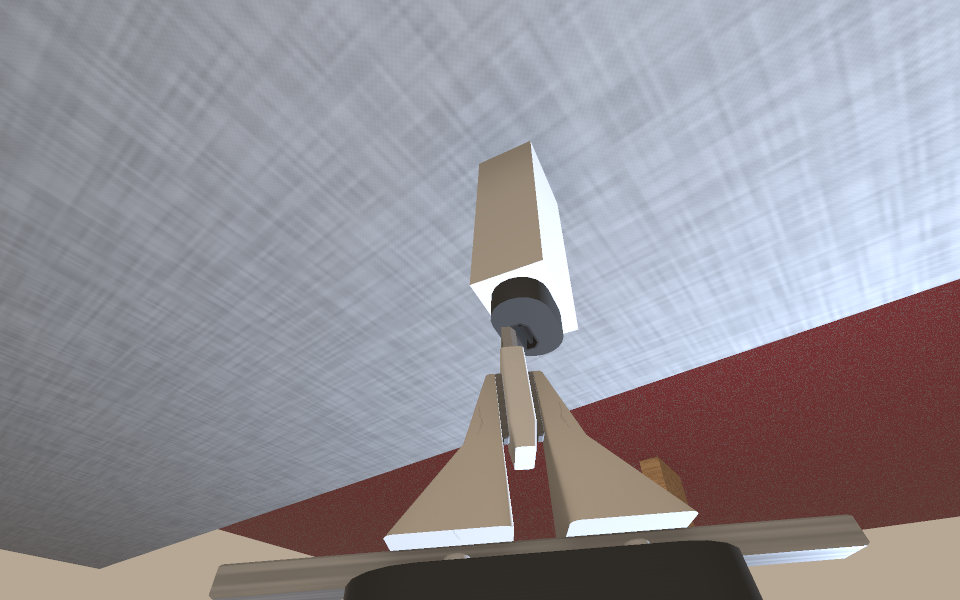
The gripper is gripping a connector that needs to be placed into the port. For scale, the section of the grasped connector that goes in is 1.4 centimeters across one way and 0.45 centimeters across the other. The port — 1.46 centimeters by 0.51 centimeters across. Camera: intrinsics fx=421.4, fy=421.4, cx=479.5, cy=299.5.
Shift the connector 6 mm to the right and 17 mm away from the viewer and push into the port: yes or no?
No. Tilt the connector's rear end 5.8 degrees to the left, pivoting on its tip. Turn it 24.7 degrees anticlockwise, as seen from its rear end. Then make that move, and guide it straight in.
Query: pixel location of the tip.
[508, 340]
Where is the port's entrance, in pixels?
[526, 336]
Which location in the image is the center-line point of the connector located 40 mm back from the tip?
[525, 458]
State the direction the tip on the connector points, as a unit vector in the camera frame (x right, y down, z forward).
[-0.06, -0.68, 0.73]
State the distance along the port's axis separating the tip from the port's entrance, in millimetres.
16 mm
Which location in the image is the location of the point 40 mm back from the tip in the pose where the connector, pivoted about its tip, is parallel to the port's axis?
[509, 461]
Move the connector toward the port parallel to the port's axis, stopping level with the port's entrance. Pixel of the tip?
[507, 305]
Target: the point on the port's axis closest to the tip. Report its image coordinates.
[528, 371]
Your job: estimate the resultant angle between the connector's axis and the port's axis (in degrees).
6.1 degrees
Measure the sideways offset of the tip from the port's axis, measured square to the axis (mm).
18 mm
